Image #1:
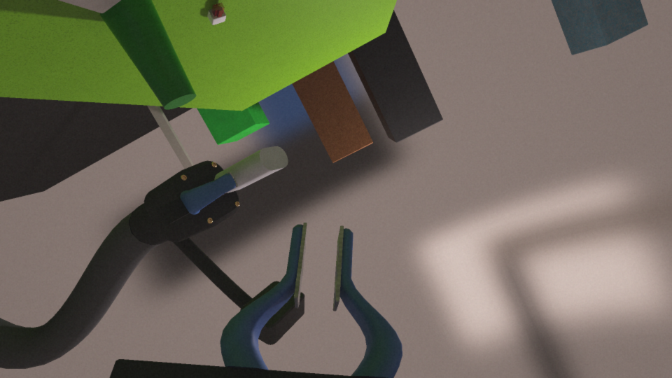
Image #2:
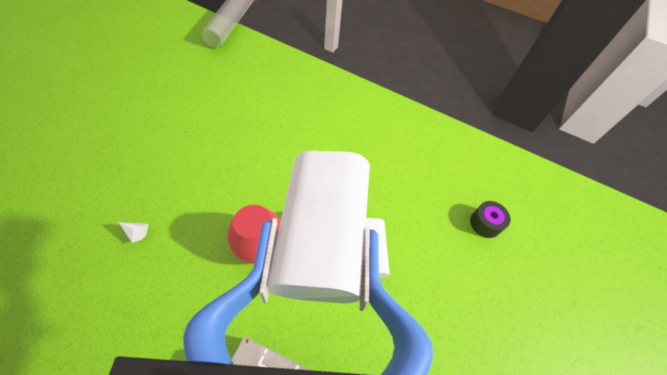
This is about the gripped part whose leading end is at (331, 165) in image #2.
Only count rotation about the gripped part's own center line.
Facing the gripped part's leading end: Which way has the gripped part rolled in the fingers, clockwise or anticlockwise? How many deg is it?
10 degrees clockwise
